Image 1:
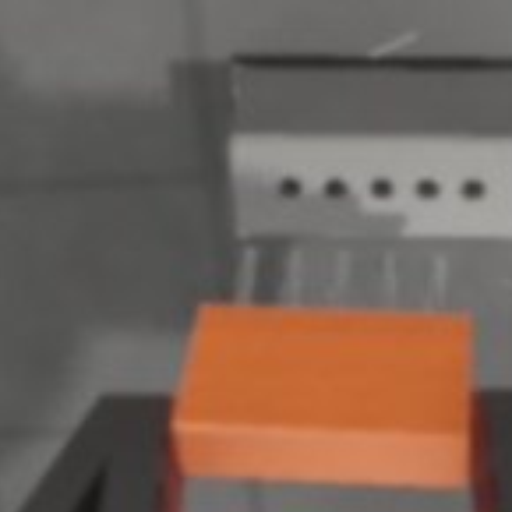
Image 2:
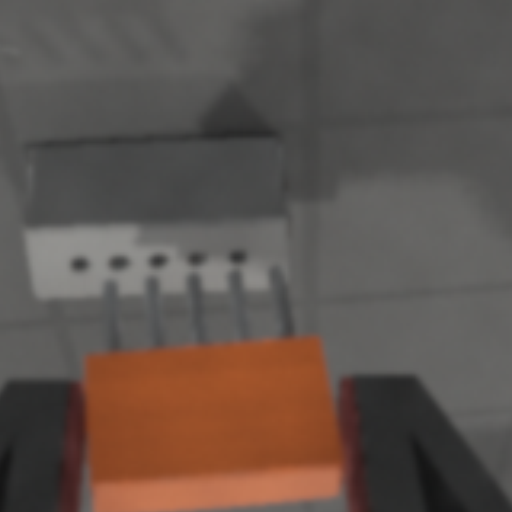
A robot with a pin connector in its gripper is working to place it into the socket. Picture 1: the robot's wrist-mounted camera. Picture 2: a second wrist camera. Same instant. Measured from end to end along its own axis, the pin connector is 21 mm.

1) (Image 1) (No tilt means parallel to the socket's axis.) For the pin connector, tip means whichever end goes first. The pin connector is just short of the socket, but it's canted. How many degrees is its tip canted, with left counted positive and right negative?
-3°
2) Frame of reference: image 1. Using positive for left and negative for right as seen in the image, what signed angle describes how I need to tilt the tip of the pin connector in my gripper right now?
3°
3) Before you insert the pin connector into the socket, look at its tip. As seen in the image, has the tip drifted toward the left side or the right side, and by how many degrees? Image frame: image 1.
The right side, 3 degrees
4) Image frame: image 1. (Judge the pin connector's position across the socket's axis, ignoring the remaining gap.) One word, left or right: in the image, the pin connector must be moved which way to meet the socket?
right
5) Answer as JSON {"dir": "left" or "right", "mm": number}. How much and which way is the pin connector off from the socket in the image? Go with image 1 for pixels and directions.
{"dir": "left", "mm": 2.9}
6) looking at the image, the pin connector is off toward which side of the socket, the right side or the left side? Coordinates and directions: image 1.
the left side
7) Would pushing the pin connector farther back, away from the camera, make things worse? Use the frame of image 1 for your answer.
Yes
